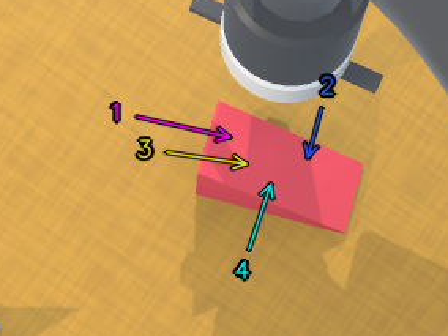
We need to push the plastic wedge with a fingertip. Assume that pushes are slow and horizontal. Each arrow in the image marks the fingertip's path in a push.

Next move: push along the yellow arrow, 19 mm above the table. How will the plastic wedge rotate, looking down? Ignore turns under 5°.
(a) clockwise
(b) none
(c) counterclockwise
b
